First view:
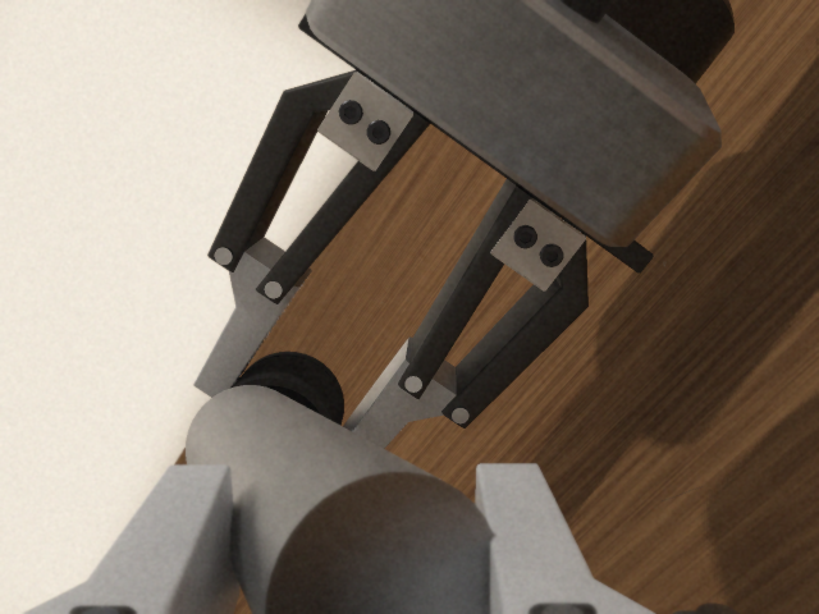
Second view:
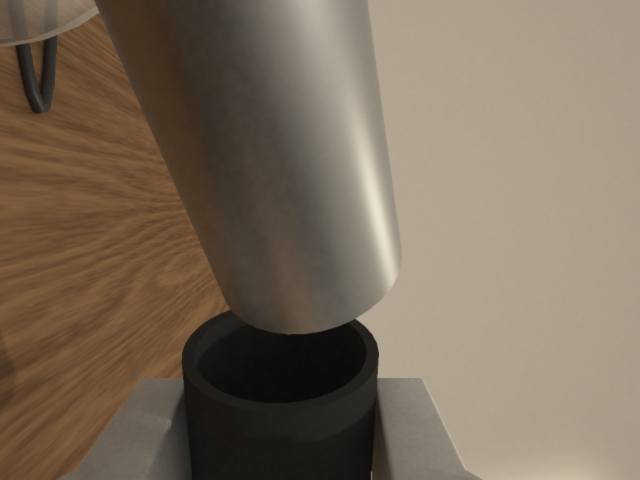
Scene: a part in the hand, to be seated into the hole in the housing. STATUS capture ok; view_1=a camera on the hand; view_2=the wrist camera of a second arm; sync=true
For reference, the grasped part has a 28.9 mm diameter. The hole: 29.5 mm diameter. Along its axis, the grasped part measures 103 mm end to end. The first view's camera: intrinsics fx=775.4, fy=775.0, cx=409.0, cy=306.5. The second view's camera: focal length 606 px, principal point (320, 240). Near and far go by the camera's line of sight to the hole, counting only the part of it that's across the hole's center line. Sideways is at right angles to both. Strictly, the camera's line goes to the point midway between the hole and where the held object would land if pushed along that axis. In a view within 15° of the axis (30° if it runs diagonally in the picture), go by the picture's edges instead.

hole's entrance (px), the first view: (271, 440)
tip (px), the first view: (247, 445)
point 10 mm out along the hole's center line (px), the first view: (265, 453)
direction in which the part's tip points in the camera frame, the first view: [-0.35, 0.00, 0.94]
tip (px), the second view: (309, 261)
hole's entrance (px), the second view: (281, 348)
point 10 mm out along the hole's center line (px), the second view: (280, 297)
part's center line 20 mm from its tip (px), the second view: (280, 157)
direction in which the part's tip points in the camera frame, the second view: [0.19, 0.73, 0.66]
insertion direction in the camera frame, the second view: [-0.01, 0.92, 0.40]
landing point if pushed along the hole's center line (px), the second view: (309, 356)
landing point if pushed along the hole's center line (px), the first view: (261, 422)
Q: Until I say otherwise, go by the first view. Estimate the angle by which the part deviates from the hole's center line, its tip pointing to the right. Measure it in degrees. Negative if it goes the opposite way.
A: -13.4
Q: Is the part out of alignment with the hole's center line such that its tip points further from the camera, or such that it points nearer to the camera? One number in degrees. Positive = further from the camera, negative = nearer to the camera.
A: 17.6
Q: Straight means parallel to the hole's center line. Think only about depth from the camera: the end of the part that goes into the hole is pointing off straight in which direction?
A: Away from the camera
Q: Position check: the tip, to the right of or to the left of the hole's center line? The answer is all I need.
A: left
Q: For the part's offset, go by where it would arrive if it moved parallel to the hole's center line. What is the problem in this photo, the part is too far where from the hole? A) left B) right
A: A
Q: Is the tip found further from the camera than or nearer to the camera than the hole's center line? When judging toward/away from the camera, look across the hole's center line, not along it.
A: nearer
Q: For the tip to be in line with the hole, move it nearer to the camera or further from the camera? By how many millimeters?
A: further, 2.9 mm
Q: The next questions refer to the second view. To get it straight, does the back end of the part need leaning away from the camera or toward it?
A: Away from the camera
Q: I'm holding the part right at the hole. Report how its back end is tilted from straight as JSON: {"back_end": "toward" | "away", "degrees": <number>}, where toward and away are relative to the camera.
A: {"back_end": "toward", "degrees": 18.4}
